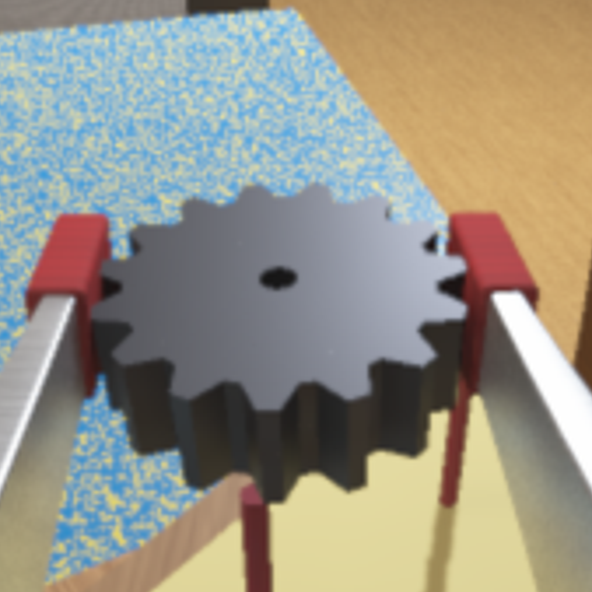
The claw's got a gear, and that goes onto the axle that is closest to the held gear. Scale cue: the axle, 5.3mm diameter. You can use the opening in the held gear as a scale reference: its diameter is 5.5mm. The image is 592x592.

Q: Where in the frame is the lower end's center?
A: [282, 369]

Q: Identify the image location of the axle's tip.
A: [254, 494]

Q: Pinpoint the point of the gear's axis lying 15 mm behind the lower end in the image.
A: [278, 289]

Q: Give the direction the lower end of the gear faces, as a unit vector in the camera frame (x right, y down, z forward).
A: [0.04, 0.87, 0.49]

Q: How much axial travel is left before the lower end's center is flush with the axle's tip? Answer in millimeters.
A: 29.8 mm

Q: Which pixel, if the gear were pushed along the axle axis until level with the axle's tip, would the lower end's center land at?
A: [285, 507]

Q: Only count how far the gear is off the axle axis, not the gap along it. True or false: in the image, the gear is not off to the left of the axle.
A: True

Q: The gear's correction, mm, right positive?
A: -5.1 mm

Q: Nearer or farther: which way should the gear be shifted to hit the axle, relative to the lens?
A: Farther

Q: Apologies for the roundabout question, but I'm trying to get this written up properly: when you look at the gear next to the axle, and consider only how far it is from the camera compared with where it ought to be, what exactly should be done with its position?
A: Move it farther from the camera

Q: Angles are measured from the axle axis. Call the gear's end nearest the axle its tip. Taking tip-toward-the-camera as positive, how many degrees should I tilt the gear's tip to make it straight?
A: 4 degrees

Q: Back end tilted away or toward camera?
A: toward

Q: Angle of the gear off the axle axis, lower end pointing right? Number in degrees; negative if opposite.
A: +1

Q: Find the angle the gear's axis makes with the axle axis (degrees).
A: 4°
